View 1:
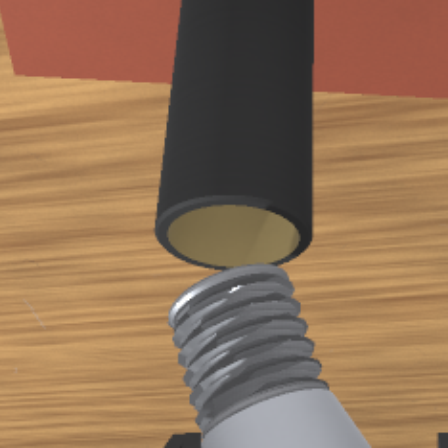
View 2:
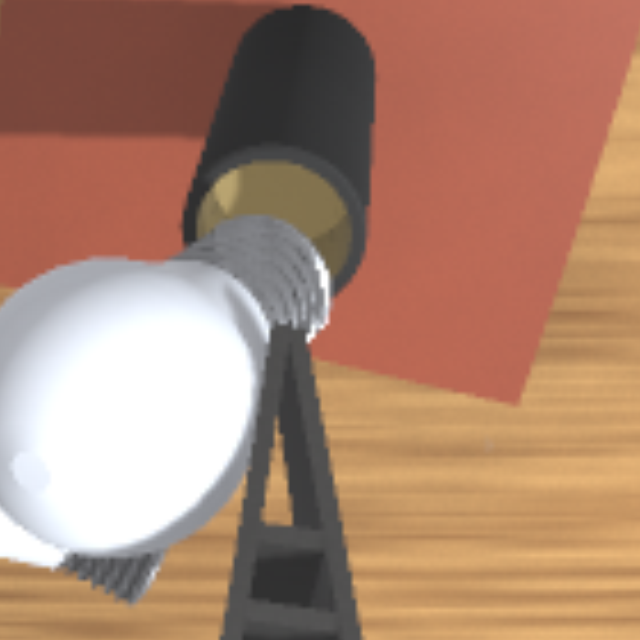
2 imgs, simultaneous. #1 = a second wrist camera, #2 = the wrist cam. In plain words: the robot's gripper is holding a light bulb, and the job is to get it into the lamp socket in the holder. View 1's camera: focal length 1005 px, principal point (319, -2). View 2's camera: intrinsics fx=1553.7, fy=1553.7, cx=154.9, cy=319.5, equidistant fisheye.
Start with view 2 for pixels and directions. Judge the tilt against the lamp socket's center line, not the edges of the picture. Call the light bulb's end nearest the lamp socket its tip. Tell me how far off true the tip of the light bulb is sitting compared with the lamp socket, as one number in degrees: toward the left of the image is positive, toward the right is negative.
-20.0°
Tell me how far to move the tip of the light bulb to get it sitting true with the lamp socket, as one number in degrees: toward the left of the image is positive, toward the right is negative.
20.0°
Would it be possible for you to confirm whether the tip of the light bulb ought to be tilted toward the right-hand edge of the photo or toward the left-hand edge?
It ought to be tilted toward the left-hand edge.
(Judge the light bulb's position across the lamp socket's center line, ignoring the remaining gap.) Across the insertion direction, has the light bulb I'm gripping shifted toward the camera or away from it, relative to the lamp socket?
It has shifted away from the camera.
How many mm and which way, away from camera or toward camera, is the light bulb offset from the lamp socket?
2 mm away from the camera.
